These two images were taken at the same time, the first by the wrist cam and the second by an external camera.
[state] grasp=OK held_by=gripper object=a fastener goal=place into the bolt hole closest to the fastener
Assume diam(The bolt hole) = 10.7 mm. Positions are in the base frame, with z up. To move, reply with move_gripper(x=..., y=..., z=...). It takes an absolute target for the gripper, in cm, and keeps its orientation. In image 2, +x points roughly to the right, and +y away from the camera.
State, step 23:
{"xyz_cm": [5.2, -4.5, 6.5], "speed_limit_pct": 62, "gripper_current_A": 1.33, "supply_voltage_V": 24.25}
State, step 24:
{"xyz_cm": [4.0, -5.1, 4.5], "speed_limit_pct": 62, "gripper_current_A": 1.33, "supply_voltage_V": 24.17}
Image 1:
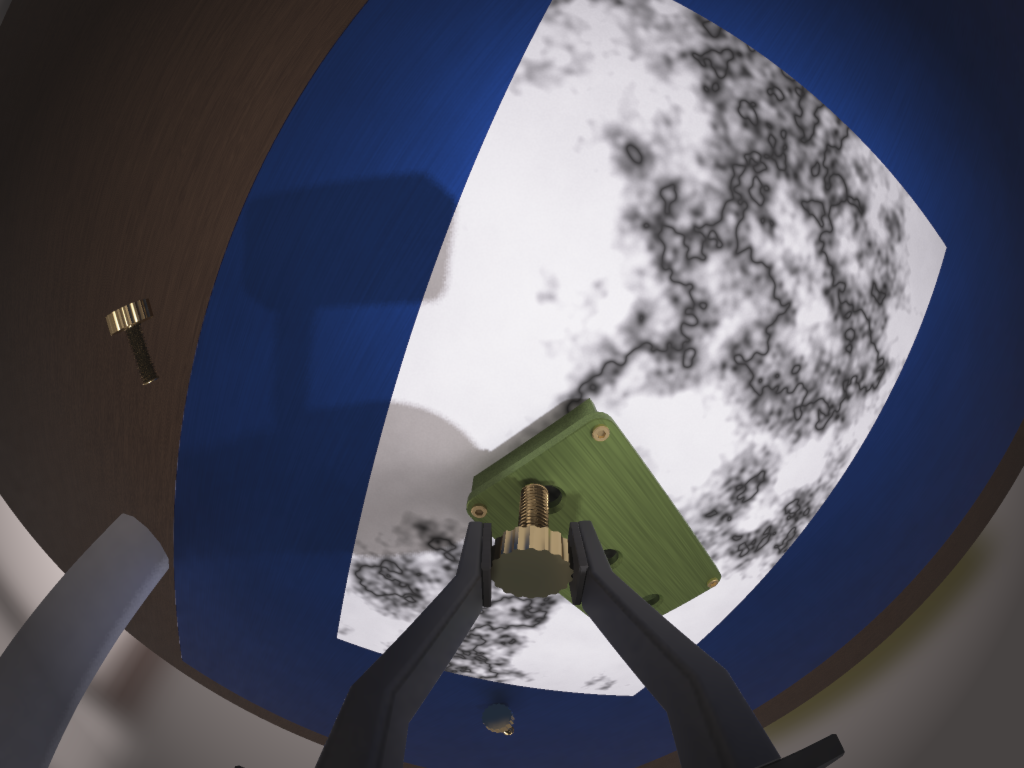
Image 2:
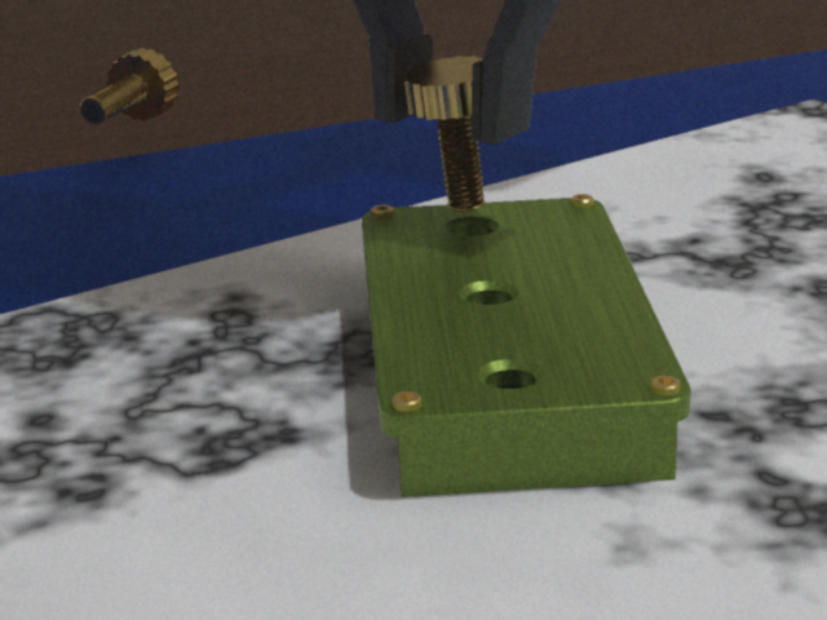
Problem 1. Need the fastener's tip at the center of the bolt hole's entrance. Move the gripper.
move_gripper(x=4.2, y=-5.8, z=4.2)
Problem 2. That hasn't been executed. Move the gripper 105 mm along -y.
move_gripper(x=4.0, y=-15.6, z=4.5)
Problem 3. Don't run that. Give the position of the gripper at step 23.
[5.2, -4.5, 6.5]
